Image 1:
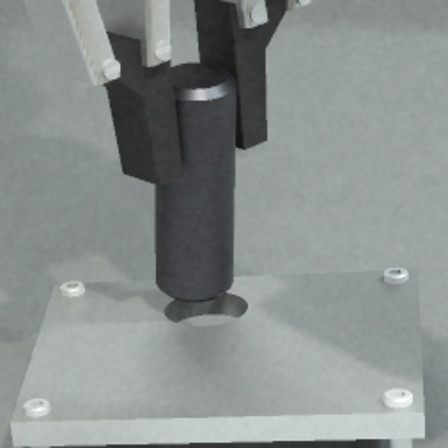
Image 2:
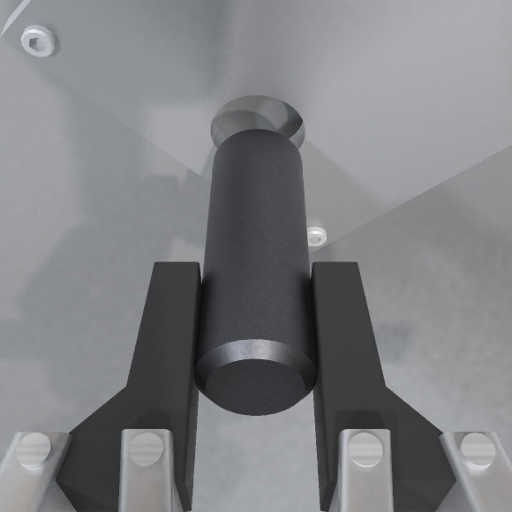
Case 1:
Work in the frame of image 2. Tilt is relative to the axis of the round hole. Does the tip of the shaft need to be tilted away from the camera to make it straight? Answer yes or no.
no

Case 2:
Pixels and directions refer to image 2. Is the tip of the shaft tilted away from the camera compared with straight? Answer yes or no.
yes

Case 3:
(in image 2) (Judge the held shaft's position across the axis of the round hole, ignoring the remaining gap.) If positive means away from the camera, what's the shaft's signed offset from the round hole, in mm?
+3.6 mm

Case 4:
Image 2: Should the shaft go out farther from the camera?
No

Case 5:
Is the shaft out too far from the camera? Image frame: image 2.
Yes
